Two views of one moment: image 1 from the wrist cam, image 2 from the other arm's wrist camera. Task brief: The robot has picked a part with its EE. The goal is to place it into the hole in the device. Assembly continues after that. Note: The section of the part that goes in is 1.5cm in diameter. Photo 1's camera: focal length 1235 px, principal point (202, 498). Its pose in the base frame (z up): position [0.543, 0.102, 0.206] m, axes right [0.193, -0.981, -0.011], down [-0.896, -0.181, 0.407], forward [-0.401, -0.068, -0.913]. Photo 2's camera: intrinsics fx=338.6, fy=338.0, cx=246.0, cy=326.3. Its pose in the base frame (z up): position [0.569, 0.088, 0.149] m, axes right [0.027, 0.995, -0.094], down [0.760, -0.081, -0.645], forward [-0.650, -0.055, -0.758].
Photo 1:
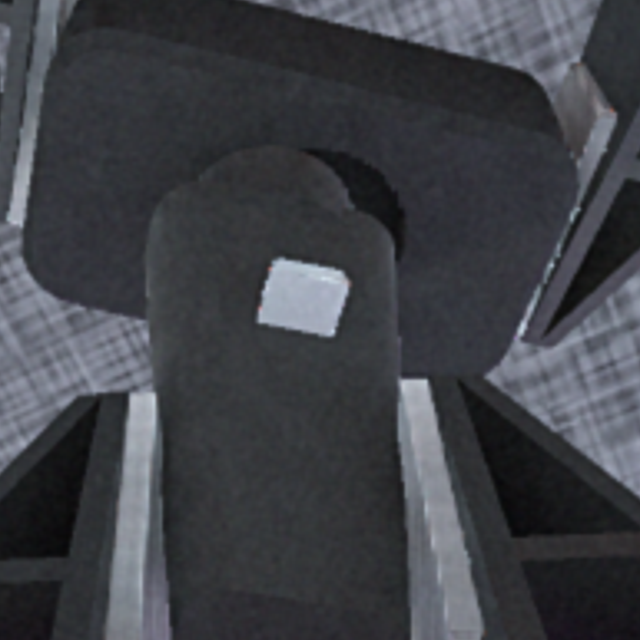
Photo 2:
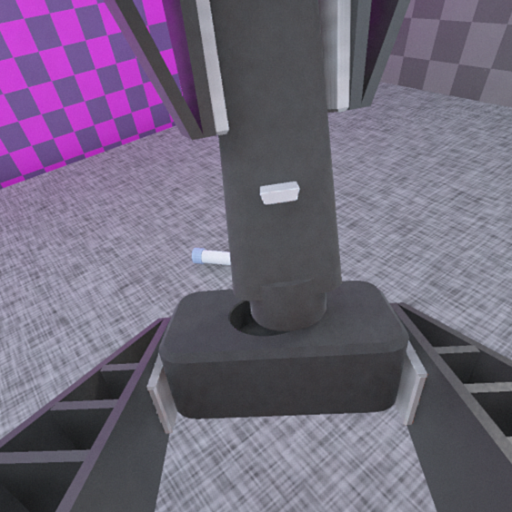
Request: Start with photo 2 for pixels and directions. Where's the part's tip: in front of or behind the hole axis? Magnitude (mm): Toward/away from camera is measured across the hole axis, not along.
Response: 0 mm

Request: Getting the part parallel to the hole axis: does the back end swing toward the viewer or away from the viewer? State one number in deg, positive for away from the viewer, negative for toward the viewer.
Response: 1

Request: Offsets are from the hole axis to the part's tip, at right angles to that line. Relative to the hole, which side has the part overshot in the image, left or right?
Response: Right

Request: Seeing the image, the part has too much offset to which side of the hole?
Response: The right

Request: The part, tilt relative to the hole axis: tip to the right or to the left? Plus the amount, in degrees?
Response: Right, 3°

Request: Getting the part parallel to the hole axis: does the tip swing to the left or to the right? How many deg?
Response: Left, 3°

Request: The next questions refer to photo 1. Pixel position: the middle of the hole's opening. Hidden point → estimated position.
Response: (313, 235)

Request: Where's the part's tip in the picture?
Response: (267, 224)

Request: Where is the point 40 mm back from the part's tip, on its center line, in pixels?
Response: (284, 522)

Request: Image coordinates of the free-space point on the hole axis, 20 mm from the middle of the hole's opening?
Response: (315, 360)

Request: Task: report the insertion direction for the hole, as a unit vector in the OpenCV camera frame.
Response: [0.06, -0.63, 0.77]

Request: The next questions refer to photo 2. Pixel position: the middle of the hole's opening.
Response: (267, 313)

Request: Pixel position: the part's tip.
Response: (288, 310)

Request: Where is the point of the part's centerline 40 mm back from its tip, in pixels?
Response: (266, 61)

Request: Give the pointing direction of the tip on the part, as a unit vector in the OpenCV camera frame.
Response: [0.15, 0.82, 0.56]

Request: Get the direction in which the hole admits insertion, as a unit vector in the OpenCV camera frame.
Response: [0.10, 0.83, 0.55]

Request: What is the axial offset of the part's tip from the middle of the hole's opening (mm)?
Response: 0 mm

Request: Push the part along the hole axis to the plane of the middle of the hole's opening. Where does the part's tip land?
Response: (288, 312)

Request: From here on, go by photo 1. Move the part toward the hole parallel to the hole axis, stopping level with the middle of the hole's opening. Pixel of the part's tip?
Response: (267, 221)

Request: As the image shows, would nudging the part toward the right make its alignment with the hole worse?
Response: No
